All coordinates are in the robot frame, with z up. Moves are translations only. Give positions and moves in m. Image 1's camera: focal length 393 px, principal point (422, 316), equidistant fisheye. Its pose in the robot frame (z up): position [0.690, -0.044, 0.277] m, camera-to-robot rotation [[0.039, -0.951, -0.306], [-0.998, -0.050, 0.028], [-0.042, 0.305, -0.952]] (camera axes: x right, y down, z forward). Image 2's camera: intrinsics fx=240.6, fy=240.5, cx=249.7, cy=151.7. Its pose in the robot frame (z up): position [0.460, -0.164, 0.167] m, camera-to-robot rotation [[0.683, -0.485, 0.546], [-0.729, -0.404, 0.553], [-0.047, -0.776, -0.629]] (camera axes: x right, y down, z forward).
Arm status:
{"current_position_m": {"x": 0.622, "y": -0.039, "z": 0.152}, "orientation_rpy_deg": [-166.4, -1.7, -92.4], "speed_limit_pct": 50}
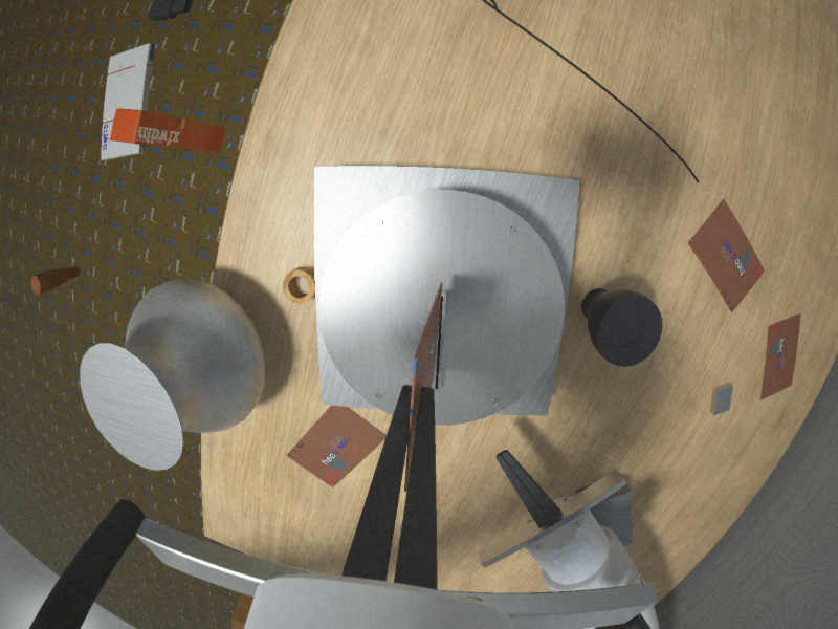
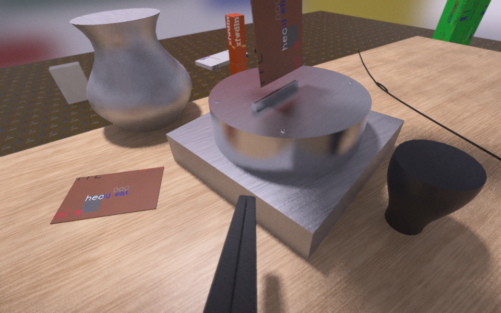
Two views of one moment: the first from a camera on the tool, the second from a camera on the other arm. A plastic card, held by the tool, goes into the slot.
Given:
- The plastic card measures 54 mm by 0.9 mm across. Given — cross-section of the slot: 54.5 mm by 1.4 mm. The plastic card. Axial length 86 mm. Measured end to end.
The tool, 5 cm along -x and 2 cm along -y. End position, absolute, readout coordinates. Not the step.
{"x": 0.572, "y": -0.059, "z": 0.152}
